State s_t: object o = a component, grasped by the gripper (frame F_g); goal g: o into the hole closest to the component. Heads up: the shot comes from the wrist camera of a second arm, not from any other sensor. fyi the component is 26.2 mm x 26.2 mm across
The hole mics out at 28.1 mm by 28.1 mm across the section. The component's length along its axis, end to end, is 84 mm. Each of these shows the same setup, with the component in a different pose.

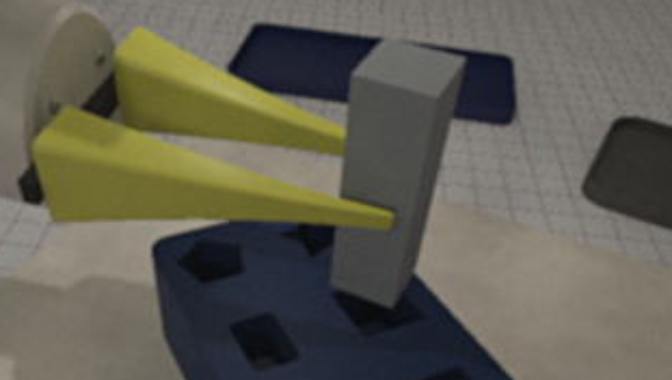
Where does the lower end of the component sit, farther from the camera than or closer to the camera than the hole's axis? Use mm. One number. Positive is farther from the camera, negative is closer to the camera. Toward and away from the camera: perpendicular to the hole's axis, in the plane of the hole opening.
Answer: 5.2
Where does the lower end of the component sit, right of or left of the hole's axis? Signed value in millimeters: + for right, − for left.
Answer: -3.5
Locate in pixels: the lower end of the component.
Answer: [373, 276]

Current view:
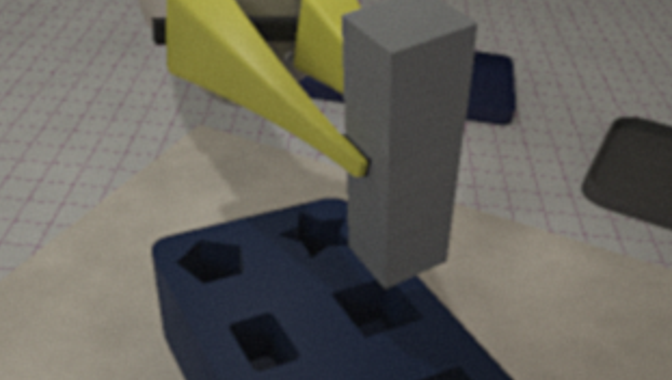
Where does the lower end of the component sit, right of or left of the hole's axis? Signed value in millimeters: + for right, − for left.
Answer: 3.5
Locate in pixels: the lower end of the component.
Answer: [397, 254]

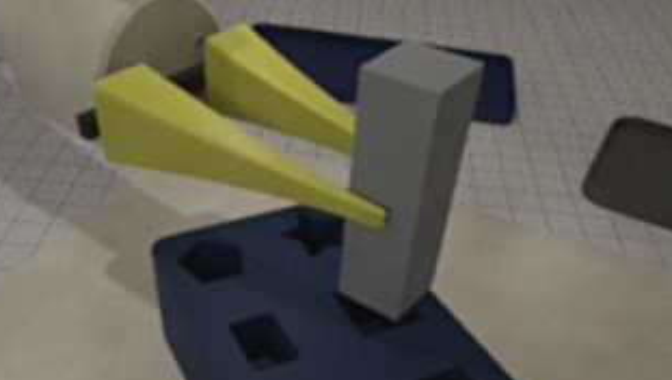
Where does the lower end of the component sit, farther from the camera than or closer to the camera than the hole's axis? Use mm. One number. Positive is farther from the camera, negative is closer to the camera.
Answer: -2.5
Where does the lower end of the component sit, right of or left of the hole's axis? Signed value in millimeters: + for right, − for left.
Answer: 2.0
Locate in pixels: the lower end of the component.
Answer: [385, 288]

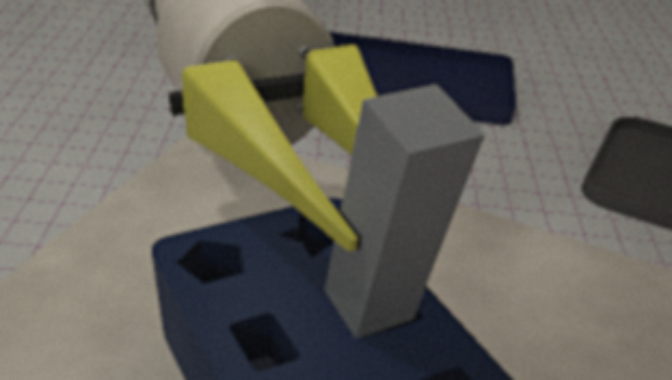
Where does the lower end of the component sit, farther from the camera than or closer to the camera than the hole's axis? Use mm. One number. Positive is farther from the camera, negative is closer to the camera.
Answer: -2.6
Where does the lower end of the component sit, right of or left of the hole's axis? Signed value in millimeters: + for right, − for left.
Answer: -3.5
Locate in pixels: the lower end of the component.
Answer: [368, 304]

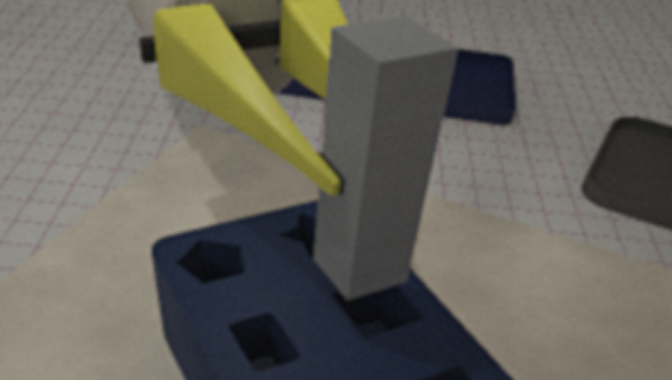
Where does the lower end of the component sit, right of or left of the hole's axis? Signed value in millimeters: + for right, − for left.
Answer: -9.1
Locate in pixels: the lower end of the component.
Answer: [359, 270]

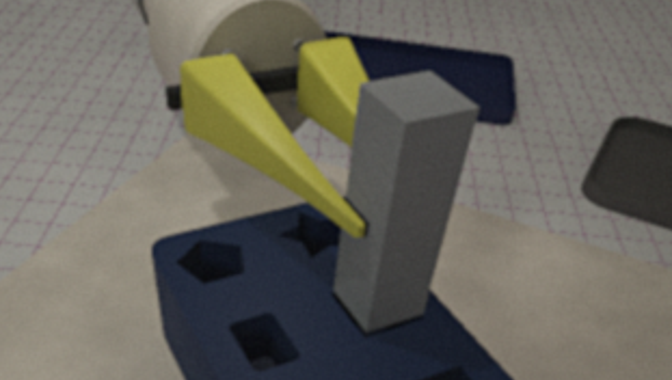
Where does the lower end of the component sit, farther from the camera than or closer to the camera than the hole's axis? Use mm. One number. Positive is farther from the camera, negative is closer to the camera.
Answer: 0.0
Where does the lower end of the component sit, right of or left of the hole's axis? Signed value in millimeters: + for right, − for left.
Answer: 0.0
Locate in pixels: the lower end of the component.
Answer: [377, 302]

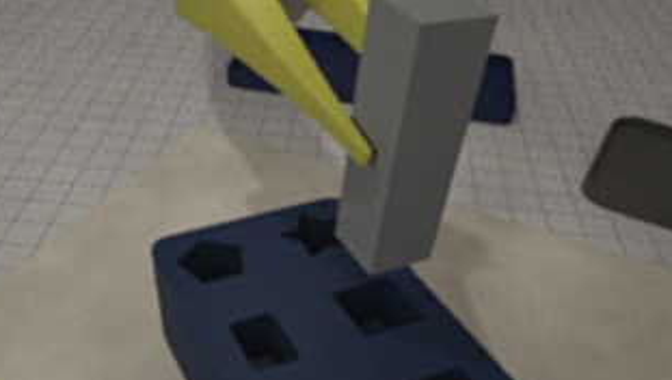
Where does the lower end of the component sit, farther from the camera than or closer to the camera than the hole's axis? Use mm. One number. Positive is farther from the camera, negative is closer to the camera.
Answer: 4.2
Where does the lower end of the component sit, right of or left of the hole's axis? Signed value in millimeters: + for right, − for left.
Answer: -2.5
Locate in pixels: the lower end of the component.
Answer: [382, 246]

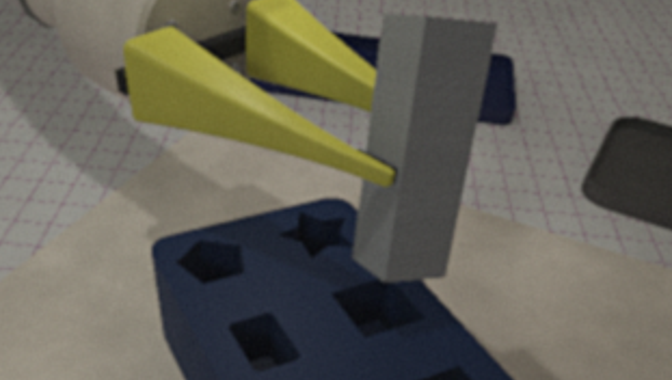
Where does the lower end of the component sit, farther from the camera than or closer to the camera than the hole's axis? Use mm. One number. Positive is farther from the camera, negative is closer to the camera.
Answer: 3.2
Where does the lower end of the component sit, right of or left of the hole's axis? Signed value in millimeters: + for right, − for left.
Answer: 4.9
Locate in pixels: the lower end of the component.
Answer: [397, 267]
